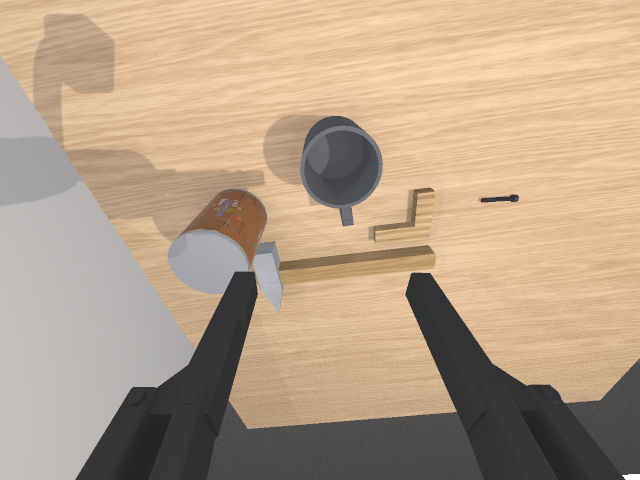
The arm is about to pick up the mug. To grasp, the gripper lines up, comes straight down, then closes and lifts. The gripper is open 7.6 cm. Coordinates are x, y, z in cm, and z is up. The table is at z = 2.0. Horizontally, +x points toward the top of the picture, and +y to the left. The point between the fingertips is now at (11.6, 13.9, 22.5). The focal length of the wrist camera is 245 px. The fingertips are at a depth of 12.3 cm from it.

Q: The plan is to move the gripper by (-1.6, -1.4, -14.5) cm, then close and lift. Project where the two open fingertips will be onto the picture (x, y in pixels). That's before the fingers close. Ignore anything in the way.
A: (300, 199) and (373, 200)

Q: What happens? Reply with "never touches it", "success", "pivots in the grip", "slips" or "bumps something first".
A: success
